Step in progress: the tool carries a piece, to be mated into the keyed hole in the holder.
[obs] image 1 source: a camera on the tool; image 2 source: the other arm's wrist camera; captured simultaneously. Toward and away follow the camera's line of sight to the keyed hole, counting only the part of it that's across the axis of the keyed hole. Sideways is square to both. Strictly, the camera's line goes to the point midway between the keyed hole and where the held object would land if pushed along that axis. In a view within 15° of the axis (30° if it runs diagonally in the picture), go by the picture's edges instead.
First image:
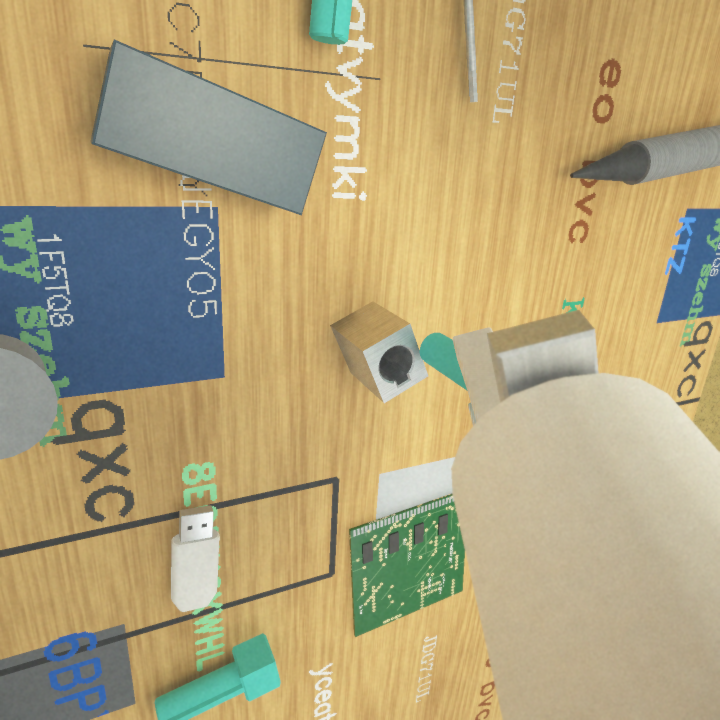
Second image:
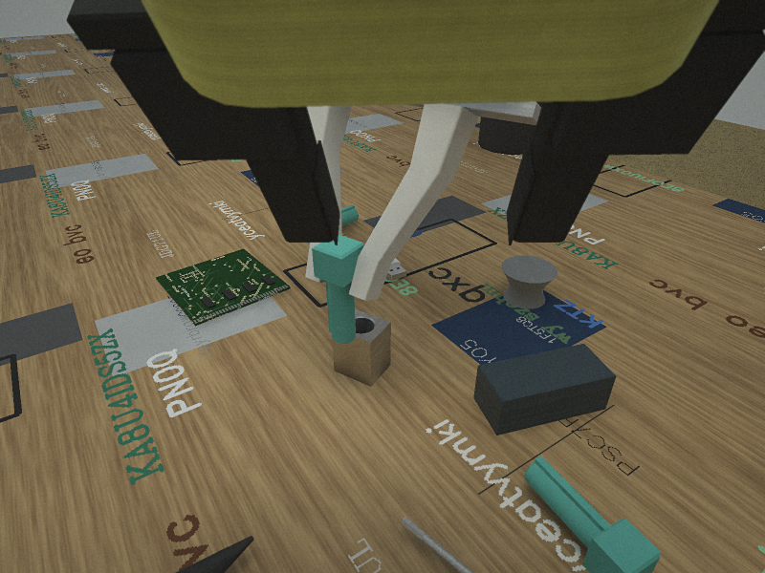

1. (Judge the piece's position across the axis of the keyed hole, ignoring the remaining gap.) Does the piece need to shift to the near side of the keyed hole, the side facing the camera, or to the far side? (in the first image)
near
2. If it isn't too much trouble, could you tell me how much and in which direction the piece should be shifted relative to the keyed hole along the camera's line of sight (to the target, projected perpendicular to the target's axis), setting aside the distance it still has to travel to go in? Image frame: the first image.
7.8 mm toward the camera
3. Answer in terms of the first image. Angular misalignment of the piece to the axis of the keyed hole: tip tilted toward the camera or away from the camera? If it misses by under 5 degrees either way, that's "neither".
neither
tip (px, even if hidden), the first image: [432, 347]
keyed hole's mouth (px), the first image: [396, 364]
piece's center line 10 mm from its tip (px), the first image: [448, 357]
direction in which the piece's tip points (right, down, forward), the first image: [-0.43, -0.36, 0.83]
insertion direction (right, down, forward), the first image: [-0.43, -0.36, 0.83]
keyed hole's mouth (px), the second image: [361, 324]
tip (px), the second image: [343, 337]
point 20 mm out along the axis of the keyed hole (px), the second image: [360, 291]
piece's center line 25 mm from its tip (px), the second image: [341, 294]
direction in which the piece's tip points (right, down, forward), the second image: [0.00, 0.84, 0.54]
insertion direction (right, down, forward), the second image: [0.00, 0.84, 0.54]
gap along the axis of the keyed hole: 1.4 mm
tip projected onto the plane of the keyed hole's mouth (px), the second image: [343, 339]
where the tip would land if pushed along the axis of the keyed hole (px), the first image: [430, 346]
